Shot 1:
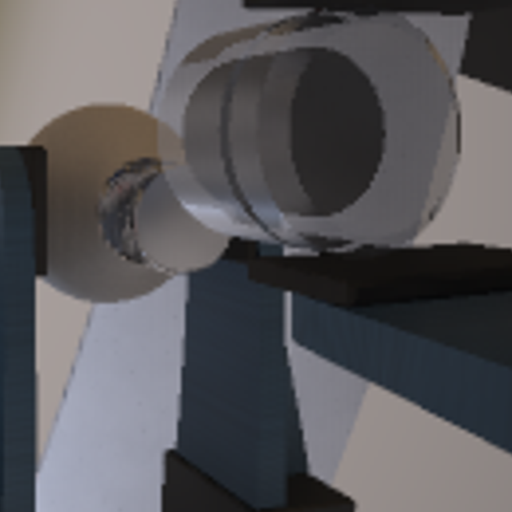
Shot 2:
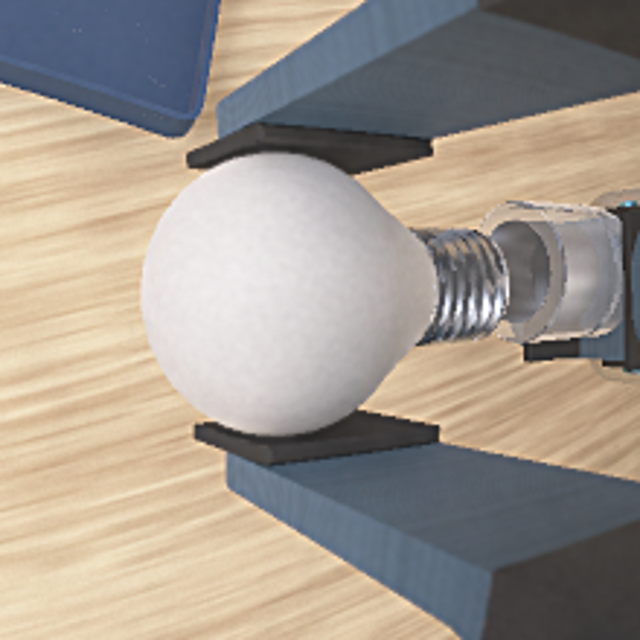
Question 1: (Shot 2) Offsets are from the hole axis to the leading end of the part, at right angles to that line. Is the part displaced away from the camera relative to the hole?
No
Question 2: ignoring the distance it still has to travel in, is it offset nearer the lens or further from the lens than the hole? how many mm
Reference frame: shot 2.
nearer the lens, 10.0 mm
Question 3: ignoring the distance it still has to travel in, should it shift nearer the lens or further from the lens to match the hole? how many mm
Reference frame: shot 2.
further from the lens, 10.0 mm
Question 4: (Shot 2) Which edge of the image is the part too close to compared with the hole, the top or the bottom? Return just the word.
bottom
